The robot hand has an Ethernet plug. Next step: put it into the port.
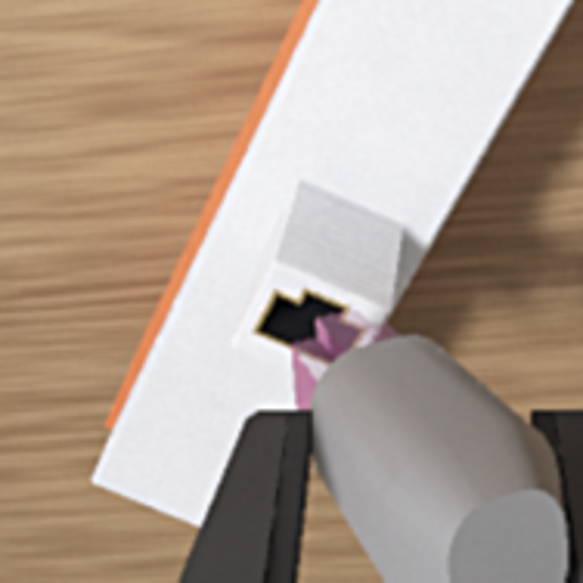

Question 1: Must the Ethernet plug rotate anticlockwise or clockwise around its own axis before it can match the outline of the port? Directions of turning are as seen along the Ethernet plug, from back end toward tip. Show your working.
Across its tip, its midline runs from (291, 373) to (385, 349)
Matched to the port, that would run from (295, 349) to (383, 373)
So it's rolled about 26° anticlockwise
Answer: clockwise
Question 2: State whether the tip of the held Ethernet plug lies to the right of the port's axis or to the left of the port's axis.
right
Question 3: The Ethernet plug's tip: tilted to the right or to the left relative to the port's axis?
left
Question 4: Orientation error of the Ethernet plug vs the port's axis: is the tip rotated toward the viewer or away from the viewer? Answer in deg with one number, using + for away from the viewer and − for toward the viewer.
31
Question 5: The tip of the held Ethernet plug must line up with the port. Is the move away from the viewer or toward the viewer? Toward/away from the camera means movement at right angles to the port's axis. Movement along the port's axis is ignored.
away
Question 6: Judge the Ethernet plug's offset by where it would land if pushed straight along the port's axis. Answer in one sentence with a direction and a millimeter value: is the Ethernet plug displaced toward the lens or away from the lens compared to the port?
It is displaced 8.0 mm toward the lens.
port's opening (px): (308, 330)
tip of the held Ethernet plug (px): (339, 361)
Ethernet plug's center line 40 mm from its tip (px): (489, 536)
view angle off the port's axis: 46°
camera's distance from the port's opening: 14.8 cm
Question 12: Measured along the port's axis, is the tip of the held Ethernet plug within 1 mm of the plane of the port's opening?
no
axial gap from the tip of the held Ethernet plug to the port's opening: 11.2 mm
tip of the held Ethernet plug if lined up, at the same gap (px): (291, 403)
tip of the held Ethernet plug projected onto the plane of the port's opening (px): (353, 290)
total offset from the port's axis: 9.2 mm
